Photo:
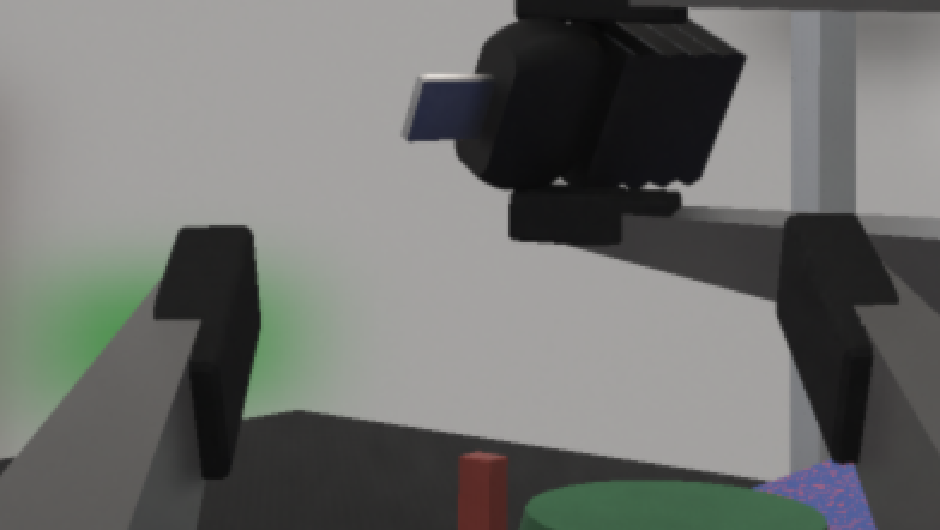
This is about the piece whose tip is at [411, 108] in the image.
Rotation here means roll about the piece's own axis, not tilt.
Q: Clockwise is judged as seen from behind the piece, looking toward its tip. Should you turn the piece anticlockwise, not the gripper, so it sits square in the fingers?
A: No
